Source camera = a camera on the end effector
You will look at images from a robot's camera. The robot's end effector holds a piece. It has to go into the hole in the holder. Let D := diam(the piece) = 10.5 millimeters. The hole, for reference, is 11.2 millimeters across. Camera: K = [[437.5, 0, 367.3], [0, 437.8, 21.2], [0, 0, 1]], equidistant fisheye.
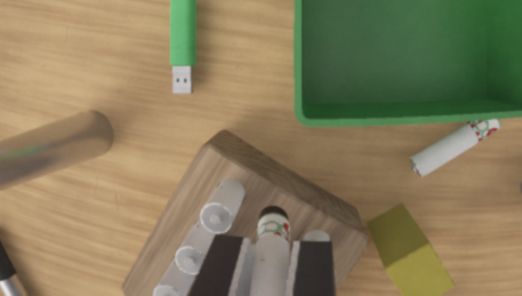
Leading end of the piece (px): (274, 225)
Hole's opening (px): (273, 219)
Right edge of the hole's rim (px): (288, 222)
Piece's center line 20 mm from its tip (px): (271, 260)
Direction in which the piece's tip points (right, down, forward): [-0.15, -0.10, 0.98]
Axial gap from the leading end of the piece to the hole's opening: 18.5 mm
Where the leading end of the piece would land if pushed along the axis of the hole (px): (277, 207)
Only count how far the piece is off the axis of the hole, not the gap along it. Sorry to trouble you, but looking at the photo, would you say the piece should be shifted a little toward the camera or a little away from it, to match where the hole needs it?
away
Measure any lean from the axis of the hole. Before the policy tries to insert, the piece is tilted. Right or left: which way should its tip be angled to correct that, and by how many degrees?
Right, 3 degrees
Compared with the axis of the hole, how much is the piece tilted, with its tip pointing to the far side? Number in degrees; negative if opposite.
-10
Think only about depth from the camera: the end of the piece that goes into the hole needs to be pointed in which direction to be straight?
Away from the camera
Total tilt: 10 degrees
